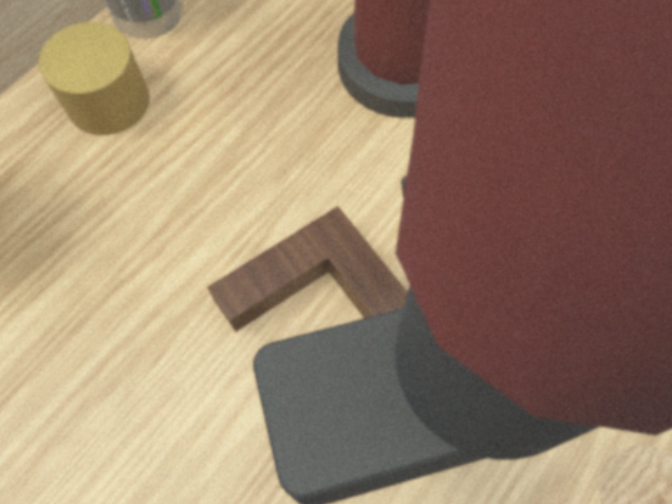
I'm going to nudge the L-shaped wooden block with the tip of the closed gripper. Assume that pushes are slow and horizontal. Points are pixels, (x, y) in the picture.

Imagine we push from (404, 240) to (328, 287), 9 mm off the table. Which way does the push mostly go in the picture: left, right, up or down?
left

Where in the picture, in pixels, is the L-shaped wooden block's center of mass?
(331, 284)

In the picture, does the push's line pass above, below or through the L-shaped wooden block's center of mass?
Through it

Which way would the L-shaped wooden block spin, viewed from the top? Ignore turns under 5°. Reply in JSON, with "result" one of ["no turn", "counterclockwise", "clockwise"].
{"result": "no turn"}
